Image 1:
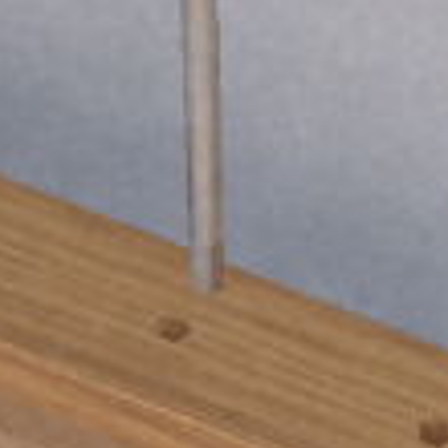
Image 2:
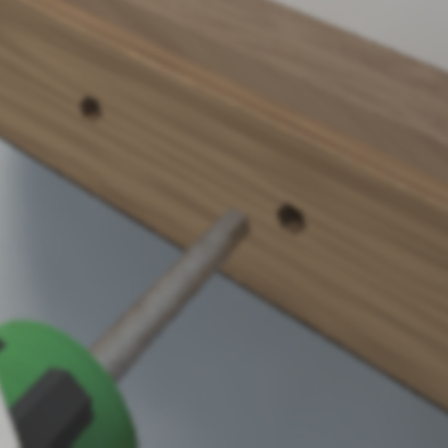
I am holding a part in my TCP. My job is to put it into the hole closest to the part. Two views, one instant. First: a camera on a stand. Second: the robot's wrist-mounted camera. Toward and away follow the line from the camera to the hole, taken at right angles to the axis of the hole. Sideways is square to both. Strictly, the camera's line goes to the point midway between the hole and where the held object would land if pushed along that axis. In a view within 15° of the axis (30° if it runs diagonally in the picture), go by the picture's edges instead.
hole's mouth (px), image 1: [172, 327]
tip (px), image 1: [208, 284]
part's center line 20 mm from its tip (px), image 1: [205, 180]
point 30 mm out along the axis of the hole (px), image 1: [192, 187]
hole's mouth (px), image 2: [291, 219]
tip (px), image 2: [237, 222]
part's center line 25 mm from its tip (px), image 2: [187, 276]
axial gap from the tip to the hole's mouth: 11.8 mm
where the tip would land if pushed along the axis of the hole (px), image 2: [266, 207]
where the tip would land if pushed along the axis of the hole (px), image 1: [200, 337]

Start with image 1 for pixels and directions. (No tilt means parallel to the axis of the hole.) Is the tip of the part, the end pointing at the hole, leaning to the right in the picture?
Yes

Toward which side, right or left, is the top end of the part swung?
left

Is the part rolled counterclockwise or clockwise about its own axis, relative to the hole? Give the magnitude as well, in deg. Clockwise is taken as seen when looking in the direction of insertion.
Hard to tell from this view: probably between 6° clockwise and 22° counterclockwise. A closer look or another angle would help.

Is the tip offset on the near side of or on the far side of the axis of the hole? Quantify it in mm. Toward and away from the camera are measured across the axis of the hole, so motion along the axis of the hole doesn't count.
near side, 1.2 mm

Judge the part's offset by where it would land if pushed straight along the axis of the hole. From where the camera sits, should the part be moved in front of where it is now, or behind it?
behind

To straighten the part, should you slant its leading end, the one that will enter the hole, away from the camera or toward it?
away

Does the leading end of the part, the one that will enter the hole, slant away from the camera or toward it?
toward

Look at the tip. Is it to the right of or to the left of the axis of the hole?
right

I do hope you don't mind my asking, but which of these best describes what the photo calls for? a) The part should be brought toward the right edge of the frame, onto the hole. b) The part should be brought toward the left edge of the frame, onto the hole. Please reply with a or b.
b
